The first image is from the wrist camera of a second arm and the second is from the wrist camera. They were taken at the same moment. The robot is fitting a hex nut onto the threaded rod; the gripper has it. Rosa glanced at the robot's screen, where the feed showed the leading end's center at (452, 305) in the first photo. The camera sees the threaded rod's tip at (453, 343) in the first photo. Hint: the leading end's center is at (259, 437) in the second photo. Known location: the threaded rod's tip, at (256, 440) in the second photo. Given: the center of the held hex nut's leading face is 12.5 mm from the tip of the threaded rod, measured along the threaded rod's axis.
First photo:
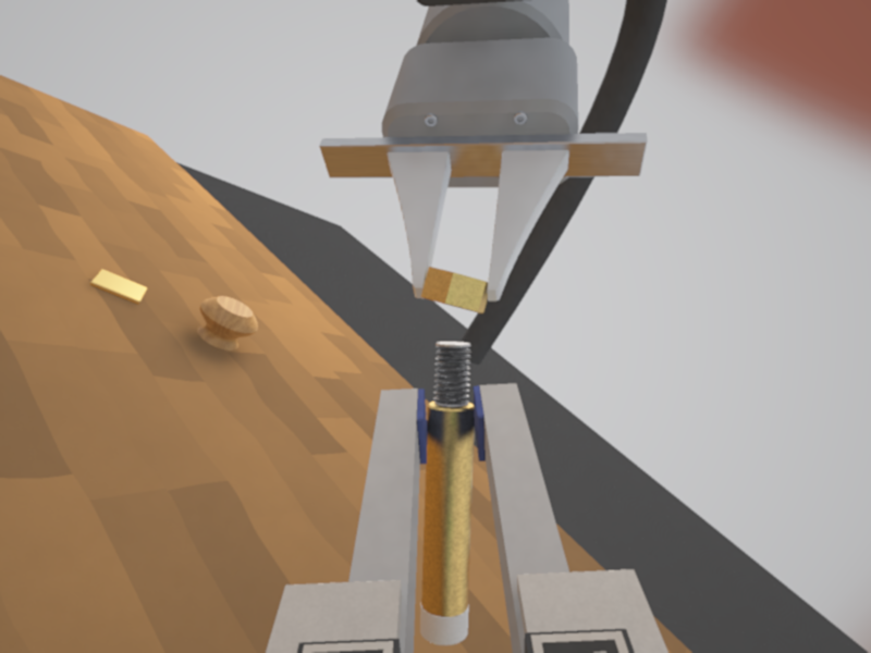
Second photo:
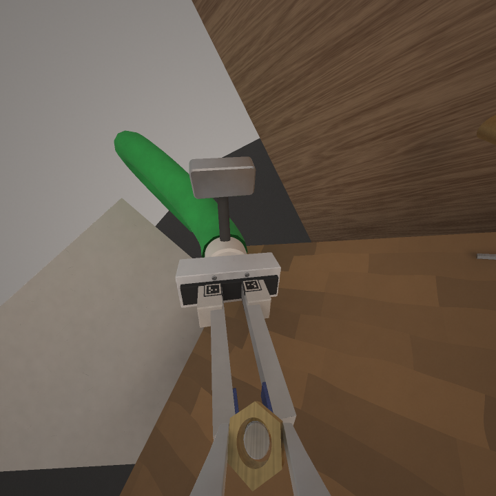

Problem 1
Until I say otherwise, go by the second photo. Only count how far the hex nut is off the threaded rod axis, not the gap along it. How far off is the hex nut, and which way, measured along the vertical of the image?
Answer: 1.6 mm toward the top
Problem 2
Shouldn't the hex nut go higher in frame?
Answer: No
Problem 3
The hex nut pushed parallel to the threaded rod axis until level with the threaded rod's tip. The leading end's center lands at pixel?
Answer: (257, 434)
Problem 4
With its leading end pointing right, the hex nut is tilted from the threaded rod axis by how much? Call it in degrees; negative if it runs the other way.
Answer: +13
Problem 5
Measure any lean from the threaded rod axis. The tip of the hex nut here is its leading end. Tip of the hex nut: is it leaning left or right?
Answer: Right.
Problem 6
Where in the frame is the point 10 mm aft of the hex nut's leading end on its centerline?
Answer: (253, 441)
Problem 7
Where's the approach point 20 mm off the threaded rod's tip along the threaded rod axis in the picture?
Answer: (258, 446)
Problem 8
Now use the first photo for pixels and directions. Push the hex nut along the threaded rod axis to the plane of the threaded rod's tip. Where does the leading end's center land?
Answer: (451, 343)
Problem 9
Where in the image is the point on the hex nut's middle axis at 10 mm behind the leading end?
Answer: (460, 275)
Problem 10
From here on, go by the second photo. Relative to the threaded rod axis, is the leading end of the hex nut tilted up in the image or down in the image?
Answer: up
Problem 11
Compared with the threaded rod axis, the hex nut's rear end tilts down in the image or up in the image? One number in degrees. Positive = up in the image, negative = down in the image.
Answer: -2
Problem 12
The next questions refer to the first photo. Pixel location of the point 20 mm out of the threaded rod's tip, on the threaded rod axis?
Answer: (455, 282)
